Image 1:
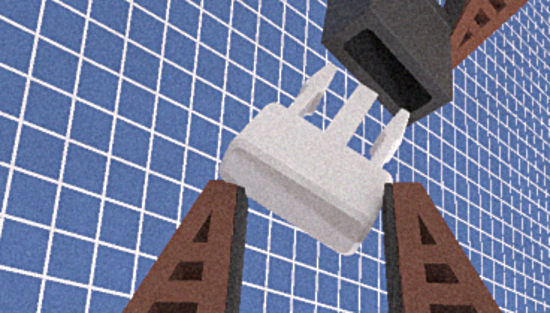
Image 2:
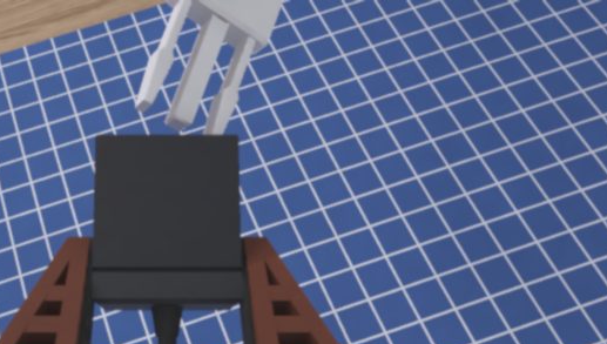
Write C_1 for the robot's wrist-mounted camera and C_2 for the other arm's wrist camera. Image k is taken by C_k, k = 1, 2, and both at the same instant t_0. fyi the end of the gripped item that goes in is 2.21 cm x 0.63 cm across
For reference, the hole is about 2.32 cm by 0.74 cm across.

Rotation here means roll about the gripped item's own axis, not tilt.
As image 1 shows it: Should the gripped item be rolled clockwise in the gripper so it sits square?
No
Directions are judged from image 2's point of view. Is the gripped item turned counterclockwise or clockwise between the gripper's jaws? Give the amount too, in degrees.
Counterclockwise, 26 deg
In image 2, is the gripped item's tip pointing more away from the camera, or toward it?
Toward
